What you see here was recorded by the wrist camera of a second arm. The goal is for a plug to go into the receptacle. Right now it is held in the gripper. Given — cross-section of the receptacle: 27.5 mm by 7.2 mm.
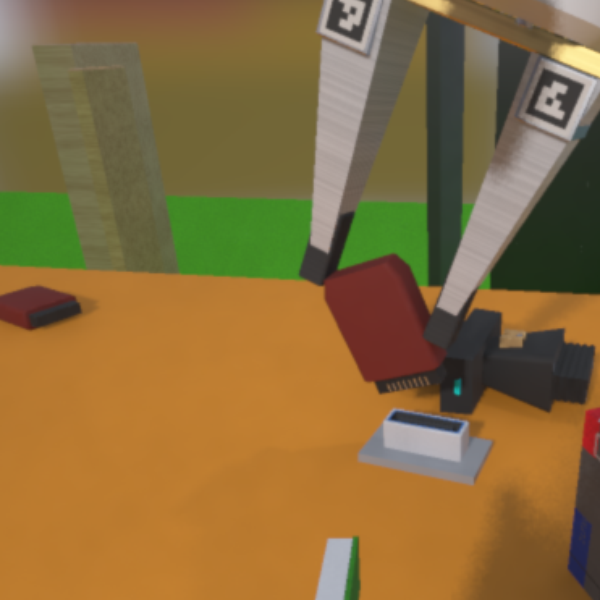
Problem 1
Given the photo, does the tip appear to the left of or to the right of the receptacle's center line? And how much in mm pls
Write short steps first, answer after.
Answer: Tip at (413, 384), receptacle at (425, 421)
Gap along the axis ≈ 13.6 mm
Pushed straight in, it lands at (413, 415)
Its miss has a component of 12.1 px to the left
Scale that way ≈ 2.61 px/mm
Offset = 12.1 / 2.61 = 4.6 mm
So: Left, 4.6 mm

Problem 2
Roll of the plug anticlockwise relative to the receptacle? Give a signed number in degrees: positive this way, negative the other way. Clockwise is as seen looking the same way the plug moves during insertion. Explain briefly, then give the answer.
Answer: Across its tip, its midline runs from (382, 390) to (444, 378)
Matched to the receptacle, that would run from (382, 390) to (444, 378)
So it's rolled about 0°
So: 0

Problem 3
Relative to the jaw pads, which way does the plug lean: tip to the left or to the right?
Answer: Right

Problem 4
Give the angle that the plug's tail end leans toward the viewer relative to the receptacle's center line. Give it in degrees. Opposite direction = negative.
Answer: -2

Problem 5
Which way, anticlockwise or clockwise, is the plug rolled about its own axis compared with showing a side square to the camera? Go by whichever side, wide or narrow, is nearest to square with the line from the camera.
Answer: Clockwise

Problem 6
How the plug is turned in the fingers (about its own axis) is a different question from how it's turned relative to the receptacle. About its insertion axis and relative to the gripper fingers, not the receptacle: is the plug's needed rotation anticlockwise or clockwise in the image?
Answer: clockwise

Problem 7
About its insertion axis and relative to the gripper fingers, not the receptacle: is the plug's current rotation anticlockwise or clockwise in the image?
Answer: anticlockwise

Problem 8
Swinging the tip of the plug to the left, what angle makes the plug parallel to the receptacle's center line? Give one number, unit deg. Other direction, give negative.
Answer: +21

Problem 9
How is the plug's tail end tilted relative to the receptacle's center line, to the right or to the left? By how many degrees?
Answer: Left, 21 deg

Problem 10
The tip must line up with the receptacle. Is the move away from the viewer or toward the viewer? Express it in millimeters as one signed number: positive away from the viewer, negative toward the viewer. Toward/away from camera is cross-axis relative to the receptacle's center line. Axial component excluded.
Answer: -4.4

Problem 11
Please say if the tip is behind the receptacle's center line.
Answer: Yes

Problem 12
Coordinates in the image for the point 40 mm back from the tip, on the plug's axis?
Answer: (369, 290)

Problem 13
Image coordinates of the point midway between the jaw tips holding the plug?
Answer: (376, 308)

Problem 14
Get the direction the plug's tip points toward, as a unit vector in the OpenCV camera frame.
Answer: [0.38, 0.84, 0.39]

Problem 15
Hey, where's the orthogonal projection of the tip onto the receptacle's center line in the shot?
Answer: (425, 389)
